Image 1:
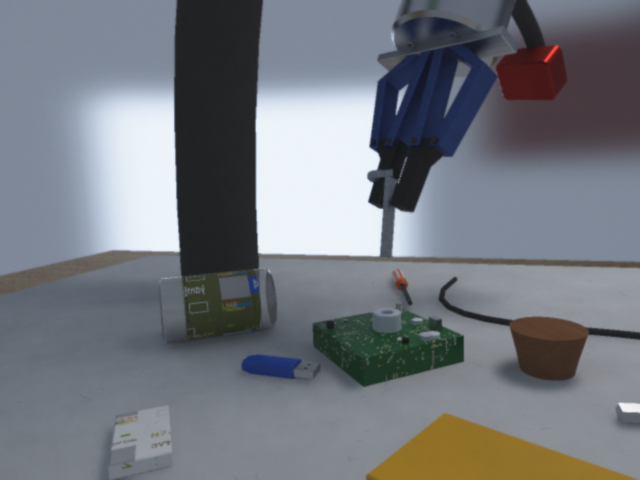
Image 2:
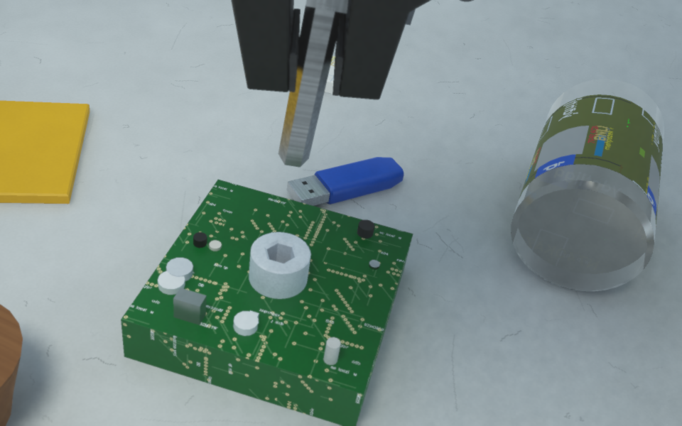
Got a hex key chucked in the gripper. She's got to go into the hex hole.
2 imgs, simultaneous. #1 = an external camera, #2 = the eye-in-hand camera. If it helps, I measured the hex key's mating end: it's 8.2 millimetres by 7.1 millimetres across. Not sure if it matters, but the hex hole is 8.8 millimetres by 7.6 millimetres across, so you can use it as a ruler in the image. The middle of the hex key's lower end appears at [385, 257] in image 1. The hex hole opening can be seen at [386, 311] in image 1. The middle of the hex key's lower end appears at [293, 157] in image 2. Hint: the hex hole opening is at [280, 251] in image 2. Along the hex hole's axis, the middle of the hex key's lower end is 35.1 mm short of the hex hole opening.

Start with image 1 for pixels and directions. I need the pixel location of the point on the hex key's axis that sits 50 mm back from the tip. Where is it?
[391, 177]
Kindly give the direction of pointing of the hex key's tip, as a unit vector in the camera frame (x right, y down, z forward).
[-0.07, 1.00, -0.03]
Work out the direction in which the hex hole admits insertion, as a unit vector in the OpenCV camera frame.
[0.04, 0.99, 0.14]
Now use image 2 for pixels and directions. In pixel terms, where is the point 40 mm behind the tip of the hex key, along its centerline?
[318, 37]
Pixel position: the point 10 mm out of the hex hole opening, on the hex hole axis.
[283, 226]
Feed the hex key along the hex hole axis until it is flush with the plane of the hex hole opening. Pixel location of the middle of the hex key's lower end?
[282, 253]
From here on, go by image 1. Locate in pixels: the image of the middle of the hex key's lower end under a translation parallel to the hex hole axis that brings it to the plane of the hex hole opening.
[387, 311]
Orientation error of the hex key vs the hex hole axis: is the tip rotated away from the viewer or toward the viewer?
Toward
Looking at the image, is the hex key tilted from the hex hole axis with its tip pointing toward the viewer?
Yes
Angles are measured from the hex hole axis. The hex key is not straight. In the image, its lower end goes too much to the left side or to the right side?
left
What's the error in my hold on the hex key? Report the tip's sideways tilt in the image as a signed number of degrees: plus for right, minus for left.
-5°
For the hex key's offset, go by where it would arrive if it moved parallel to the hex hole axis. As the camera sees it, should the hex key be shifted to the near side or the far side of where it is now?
the near side
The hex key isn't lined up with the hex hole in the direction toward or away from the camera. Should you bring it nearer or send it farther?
Nearer
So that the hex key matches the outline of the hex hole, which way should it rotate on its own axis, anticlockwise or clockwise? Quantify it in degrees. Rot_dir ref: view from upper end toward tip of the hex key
Clockwise, 15°
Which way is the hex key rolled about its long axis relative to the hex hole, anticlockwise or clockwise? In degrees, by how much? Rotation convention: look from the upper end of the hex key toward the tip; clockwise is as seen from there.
Anticlockwise, 15°
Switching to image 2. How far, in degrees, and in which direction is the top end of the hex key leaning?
4° to the right
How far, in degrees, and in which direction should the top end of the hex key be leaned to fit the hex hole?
4° to the left
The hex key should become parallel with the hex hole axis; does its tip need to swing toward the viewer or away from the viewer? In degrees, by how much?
Toward, 11°
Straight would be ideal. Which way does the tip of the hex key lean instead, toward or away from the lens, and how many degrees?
Away from the lens, 11°
